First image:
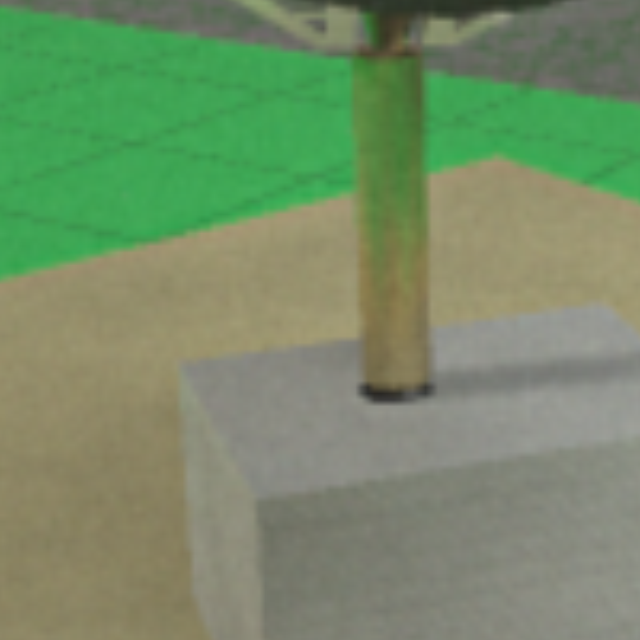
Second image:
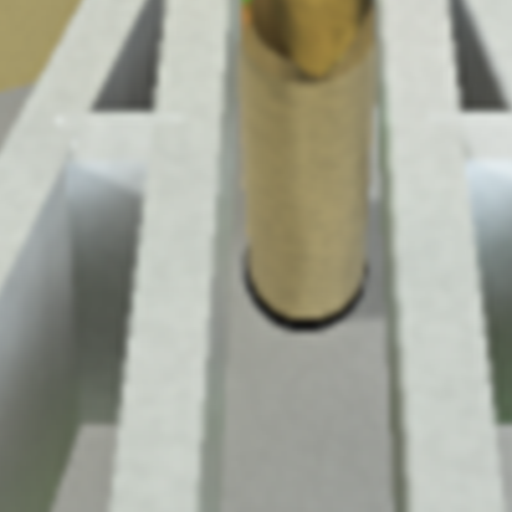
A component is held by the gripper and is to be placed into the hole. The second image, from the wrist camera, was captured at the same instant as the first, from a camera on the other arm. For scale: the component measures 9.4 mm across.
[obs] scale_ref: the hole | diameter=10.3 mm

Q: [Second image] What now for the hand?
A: It's lined up and straight, so guide it straight in.
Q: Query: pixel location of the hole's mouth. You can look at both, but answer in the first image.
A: (396, 389)
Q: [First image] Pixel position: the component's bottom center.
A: (397, 381)
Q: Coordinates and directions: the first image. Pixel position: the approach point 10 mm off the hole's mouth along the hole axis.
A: (394, 321)
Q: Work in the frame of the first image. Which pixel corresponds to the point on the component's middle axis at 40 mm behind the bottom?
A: (388, 95)
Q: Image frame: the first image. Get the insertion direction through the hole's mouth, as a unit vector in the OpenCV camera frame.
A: [0.00, 0.94, 0.33]
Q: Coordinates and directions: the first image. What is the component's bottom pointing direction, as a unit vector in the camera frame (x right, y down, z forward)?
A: [0.00, 0.94, 0.33]
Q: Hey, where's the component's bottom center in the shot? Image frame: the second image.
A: (306, 261)
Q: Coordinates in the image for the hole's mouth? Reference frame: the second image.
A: (305, 267)
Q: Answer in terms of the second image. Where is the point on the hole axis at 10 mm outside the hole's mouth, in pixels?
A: (305, 223)
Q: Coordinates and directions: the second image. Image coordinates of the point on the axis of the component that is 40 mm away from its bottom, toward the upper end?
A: (307, 51)
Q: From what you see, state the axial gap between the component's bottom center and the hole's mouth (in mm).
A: 1.1 mm
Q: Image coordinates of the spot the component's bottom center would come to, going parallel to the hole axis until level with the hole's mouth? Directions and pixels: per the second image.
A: (306, 266)
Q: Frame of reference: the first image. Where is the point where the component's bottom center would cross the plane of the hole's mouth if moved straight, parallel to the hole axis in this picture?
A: (397, 389)
